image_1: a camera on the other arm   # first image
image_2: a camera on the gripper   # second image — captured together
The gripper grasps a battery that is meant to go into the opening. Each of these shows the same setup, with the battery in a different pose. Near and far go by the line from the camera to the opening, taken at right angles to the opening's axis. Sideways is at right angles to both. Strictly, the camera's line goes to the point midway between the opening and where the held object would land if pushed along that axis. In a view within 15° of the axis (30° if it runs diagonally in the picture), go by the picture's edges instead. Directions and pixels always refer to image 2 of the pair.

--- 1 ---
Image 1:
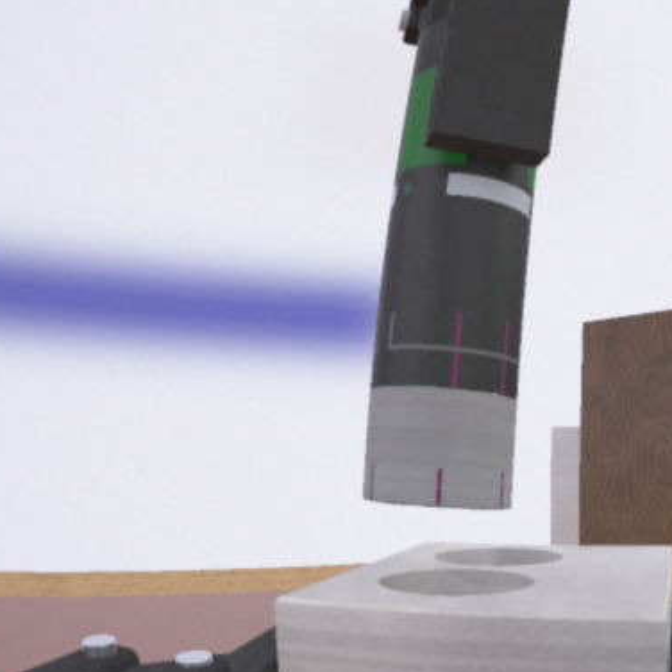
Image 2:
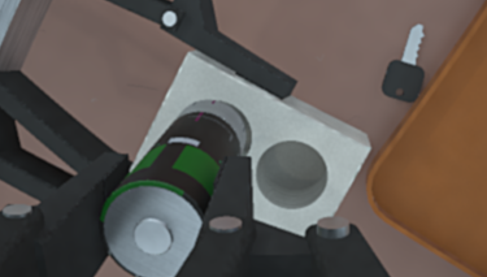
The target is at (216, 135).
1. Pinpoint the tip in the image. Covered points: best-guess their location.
(210, 134)
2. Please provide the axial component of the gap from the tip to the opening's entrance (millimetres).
11 mm

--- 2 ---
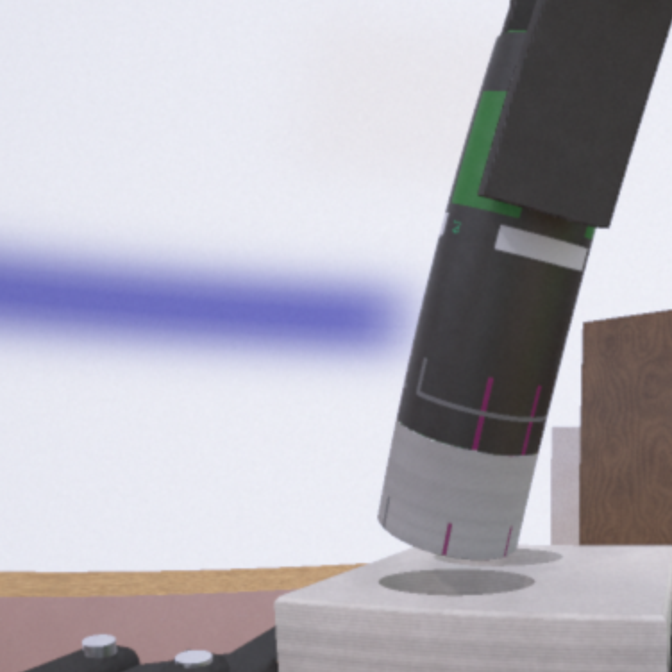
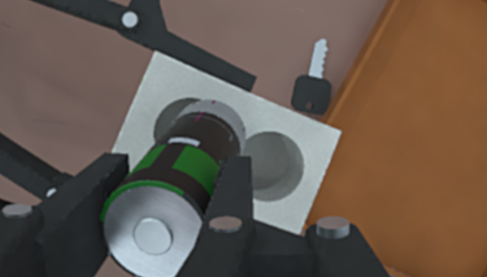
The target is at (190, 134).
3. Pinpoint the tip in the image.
(210, 134)
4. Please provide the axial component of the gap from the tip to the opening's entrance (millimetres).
6 mm

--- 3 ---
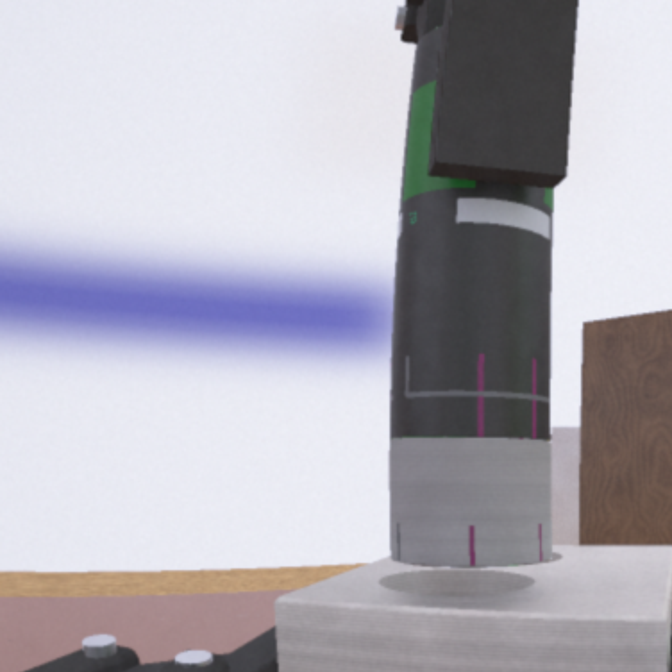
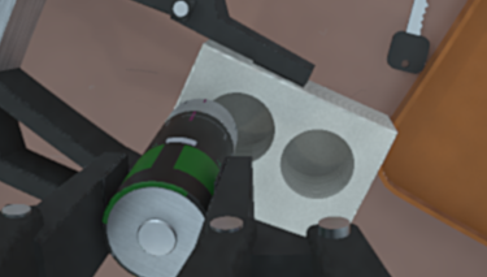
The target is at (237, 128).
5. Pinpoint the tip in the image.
(201, 133)
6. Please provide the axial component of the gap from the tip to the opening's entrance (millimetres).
4 mm

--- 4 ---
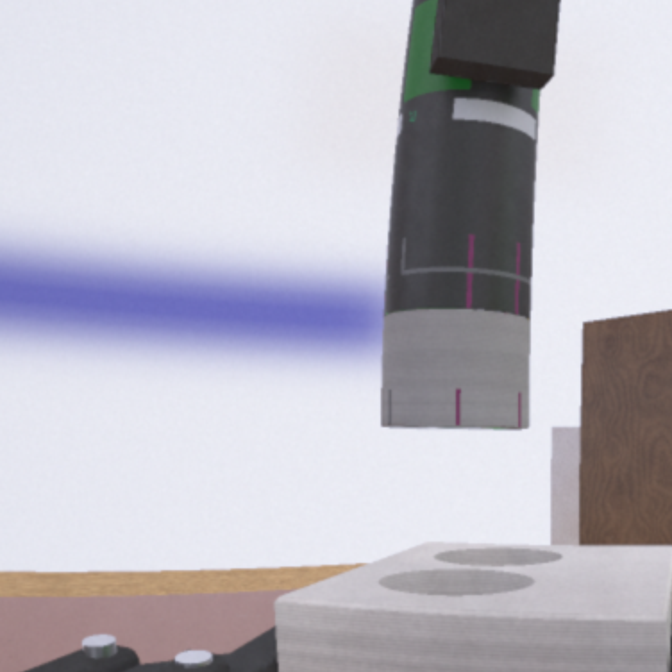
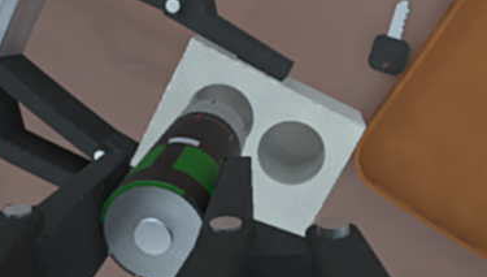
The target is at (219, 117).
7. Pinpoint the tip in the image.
(210, 134)
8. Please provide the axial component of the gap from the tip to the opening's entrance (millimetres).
21 mm

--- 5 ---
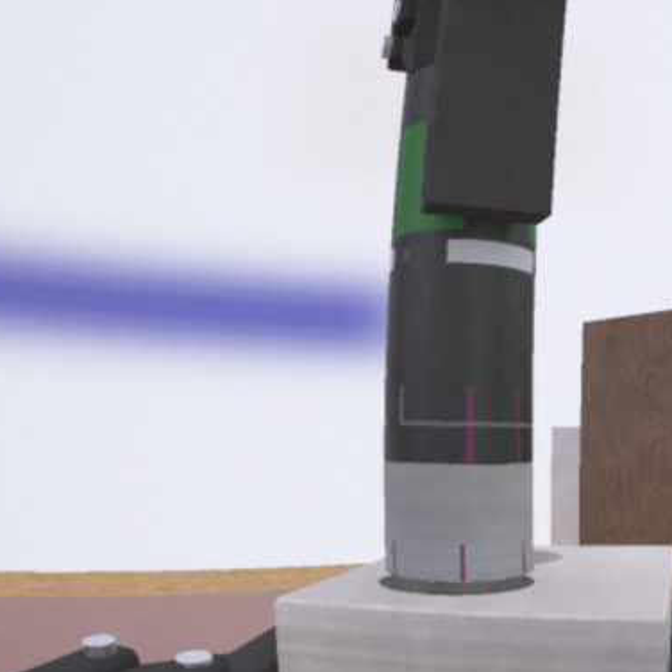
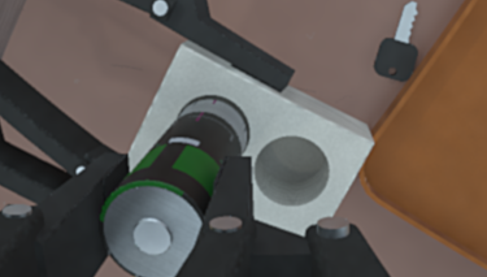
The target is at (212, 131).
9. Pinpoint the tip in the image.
(210, 134)
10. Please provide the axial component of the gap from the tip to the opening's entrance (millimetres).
1 mm

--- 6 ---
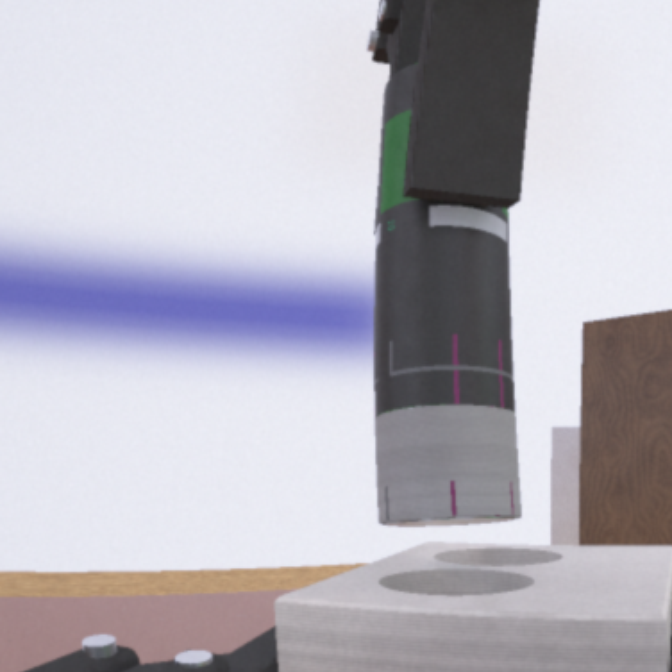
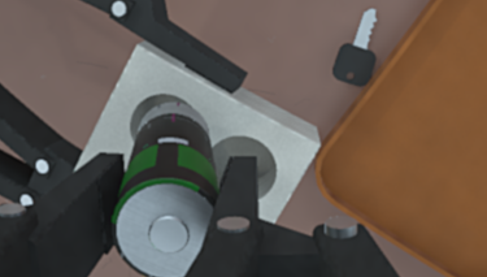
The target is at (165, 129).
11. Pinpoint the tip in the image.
(173, 137)
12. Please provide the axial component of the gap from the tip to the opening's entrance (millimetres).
8 mm
